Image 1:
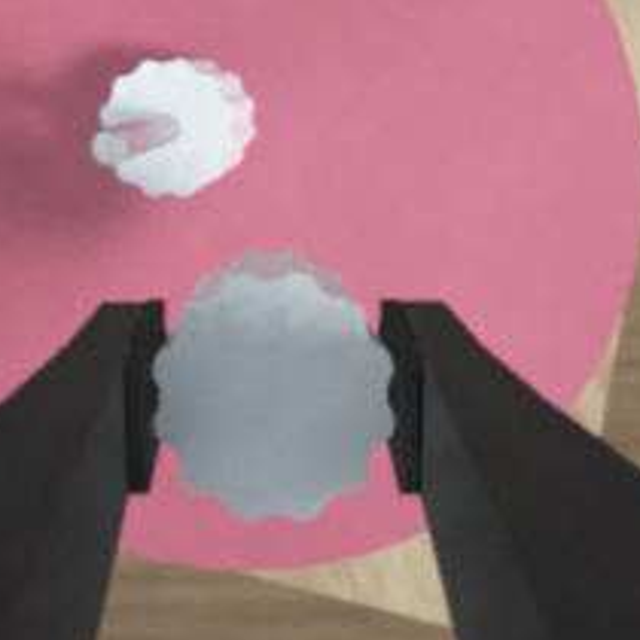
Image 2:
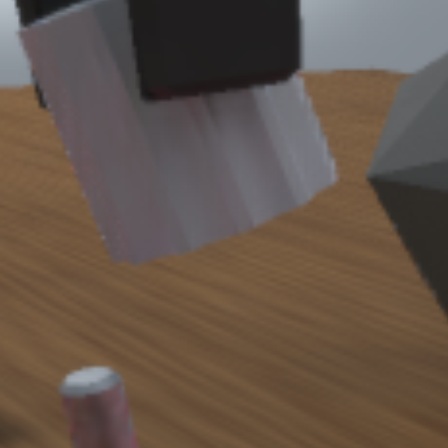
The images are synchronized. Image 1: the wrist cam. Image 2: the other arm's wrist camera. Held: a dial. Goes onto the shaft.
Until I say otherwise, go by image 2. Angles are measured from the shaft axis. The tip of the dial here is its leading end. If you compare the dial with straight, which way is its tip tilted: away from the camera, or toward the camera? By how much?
Toward the camera, 4 degrees
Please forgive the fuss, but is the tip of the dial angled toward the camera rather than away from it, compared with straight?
Yes
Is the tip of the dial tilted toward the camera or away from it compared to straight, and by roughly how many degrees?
Toward the camera, 4°
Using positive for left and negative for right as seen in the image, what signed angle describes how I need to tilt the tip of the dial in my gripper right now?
9°
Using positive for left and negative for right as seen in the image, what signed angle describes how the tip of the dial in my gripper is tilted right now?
-9°
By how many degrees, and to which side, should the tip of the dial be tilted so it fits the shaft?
9° to the left
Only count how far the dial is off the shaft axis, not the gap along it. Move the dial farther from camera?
No
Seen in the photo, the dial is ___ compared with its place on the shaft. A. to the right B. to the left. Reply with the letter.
A
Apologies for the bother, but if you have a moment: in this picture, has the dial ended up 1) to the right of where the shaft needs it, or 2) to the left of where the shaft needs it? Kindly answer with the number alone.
1
